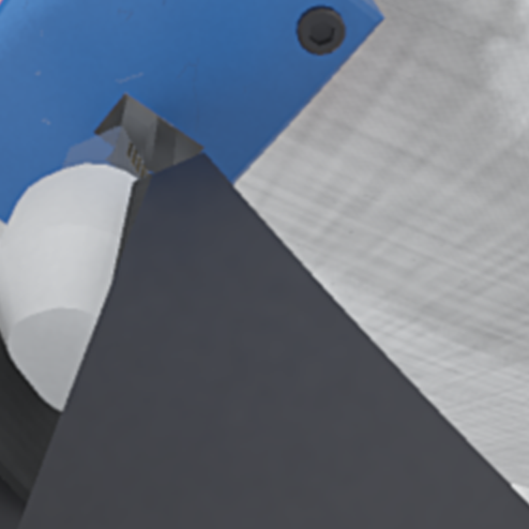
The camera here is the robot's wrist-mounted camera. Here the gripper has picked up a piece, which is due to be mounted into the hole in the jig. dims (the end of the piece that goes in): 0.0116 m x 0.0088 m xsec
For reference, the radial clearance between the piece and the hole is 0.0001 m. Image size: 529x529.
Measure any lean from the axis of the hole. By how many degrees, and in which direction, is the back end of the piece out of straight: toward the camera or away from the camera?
5°, toward the camera
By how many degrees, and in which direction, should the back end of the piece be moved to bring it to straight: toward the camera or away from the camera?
5°, away from the camera
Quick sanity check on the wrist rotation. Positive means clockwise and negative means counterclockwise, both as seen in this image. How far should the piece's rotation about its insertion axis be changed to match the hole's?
-26°
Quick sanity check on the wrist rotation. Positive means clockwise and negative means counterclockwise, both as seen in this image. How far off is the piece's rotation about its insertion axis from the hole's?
26°
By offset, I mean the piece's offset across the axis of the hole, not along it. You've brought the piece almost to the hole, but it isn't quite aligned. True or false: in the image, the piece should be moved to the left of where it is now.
False
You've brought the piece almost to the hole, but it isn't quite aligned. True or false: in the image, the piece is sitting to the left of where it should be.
True
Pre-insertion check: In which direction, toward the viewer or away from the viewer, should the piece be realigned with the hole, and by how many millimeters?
Toward the viewer, 2.0 mm
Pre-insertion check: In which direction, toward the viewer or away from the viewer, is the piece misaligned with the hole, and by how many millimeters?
Away from the viewer, 2.0 mm
